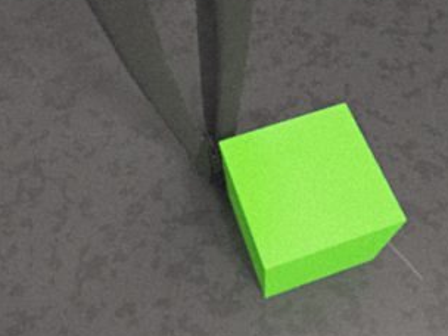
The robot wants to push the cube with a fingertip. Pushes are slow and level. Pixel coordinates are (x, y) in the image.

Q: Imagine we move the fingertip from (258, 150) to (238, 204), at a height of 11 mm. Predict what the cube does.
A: It slides, and turns counterclockwise by about 30° (seen from above).
